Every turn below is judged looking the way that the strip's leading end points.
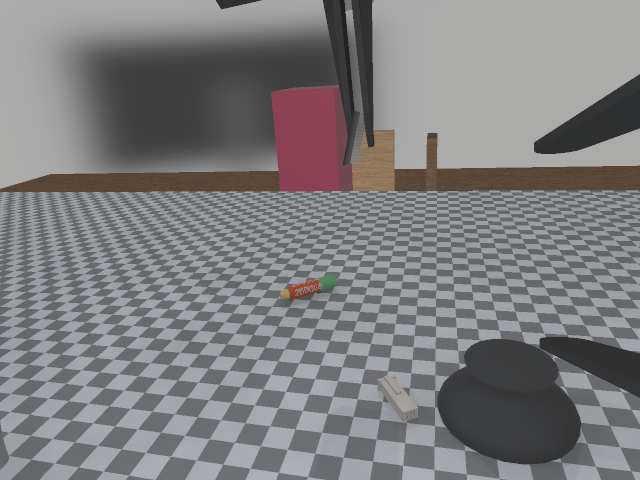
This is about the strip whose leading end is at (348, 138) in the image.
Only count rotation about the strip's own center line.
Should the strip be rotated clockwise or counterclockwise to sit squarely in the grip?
clockwise
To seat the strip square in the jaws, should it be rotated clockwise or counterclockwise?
clockwise
